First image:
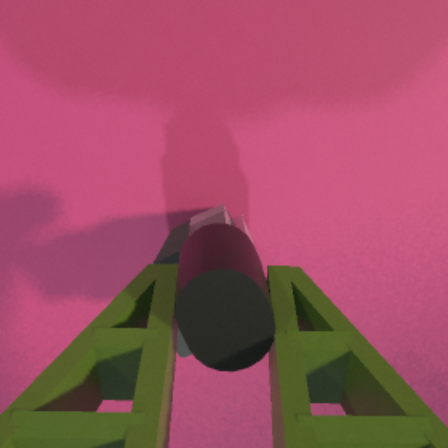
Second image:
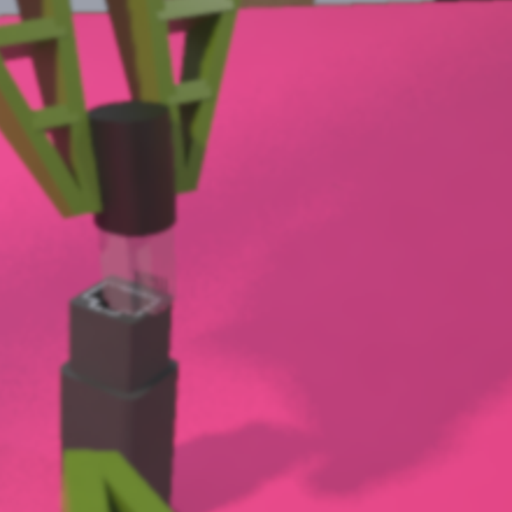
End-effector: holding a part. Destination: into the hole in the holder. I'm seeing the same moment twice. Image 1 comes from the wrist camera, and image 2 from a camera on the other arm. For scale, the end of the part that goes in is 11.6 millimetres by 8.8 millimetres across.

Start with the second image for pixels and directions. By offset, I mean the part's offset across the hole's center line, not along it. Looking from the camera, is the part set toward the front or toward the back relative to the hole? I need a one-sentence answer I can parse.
It is set toward the front.

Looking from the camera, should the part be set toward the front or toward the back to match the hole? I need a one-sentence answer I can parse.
It should be set toward the back.

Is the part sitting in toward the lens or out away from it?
in

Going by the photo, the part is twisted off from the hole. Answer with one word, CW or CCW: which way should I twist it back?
CCW

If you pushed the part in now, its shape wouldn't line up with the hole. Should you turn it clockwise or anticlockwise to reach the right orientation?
Turn it anticlockwise.

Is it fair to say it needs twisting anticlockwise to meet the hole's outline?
Yes

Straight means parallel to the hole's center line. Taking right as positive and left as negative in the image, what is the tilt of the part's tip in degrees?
5°

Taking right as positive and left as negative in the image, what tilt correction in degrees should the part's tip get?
-5°

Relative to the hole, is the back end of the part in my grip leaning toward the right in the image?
No

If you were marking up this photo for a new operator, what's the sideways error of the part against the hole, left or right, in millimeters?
Right, 4 mm

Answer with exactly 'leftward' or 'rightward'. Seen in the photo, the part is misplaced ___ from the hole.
rightward

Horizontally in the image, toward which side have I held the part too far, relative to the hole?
The right.

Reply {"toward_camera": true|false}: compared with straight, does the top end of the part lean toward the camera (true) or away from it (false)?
{"toward_camera": false}
